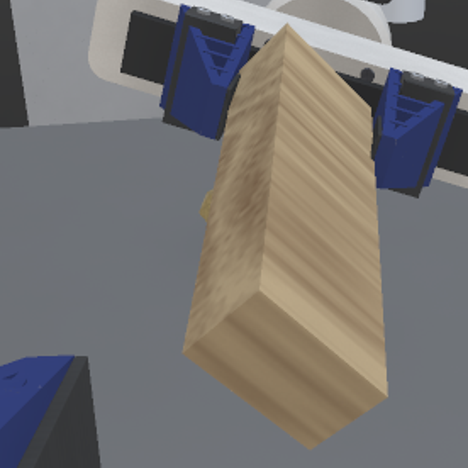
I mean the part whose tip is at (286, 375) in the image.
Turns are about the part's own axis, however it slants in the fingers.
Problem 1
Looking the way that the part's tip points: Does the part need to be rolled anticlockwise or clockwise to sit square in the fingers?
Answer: clockwise
